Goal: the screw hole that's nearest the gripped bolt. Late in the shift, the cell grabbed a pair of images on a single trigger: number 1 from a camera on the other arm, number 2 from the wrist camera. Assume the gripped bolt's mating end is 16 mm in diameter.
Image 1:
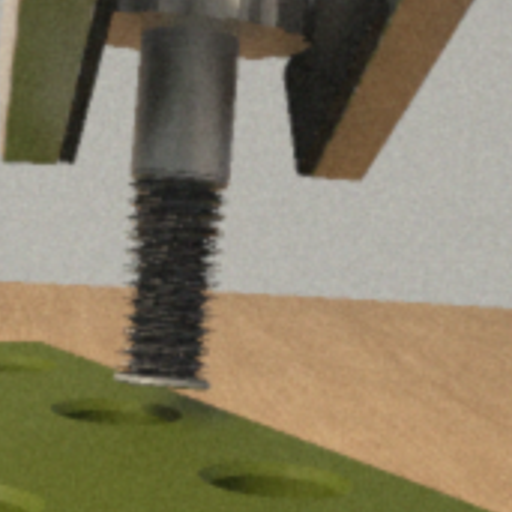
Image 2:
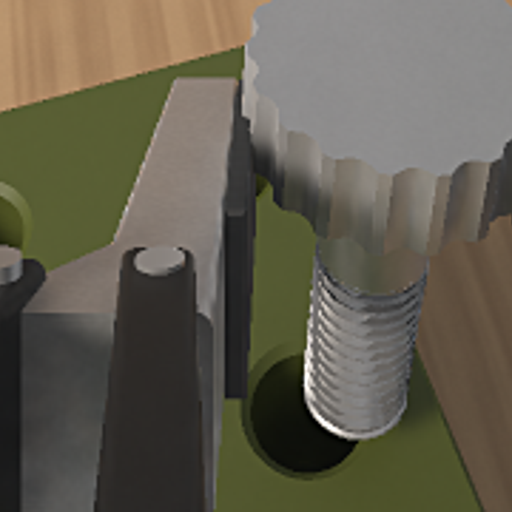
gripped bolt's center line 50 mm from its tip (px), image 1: (188, 65)
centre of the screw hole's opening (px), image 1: (116, 411)
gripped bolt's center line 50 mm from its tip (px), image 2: (385, 153)
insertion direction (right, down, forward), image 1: [-0.03, 0.98, 0.20]
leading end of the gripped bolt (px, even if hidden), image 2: (354, 390)
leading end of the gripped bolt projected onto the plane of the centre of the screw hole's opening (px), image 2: (353, 404)
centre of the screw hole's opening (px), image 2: (307, 406)
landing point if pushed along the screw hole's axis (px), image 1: (160, 412)
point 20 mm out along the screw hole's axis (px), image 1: (123, 282)

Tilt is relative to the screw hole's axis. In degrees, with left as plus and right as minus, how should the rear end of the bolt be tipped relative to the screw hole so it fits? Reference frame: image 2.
+3°

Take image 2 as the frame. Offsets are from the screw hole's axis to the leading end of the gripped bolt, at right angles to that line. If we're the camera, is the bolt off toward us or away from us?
away from us

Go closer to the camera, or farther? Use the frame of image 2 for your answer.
Closer.

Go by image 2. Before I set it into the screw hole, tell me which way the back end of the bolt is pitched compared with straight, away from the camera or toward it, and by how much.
Away from the camera by 7°

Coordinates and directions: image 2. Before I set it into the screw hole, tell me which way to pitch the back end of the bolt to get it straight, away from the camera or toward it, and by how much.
Toward the camera by 7°
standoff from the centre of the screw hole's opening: 4 mm
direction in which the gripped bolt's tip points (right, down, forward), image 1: [-0.08, 0.99, 0.07]

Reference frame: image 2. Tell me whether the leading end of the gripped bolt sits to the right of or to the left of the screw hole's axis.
right

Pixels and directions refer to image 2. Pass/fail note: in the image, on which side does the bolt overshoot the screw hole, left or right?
Right
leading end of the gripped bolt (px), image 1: (162, 385)
